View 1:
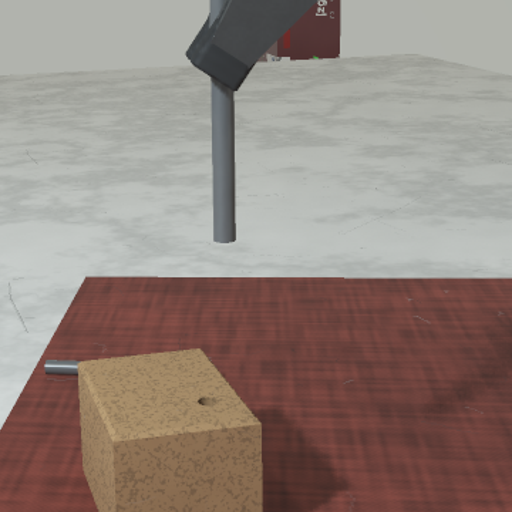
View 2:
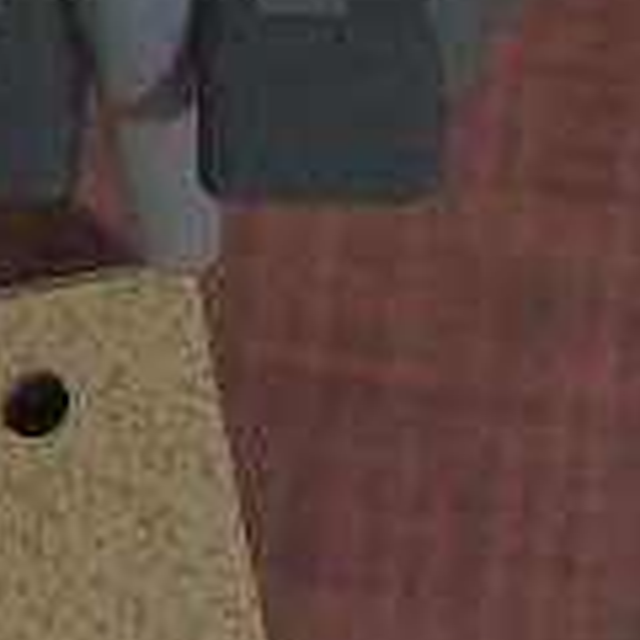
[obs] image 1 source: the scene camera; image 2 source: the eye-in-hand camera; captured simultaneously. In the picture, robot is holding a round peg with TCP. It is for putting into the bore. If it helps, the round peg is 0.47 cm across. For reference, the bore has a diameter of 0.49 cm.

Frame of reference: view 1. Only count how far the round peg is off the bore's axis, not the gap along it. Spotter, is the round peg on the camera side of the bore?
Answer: Yes

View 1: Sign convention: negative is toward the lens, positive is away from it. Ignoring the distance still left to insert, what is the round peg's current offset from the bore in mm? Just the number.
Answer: -11

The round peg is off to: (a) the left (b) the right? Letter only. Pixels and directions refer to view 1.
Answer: b

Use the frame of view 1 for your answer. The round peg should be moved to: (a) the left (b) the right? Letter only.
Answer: a

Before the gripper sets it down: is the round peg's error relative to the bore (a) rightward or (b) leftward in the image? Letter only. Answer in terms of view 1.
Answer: a
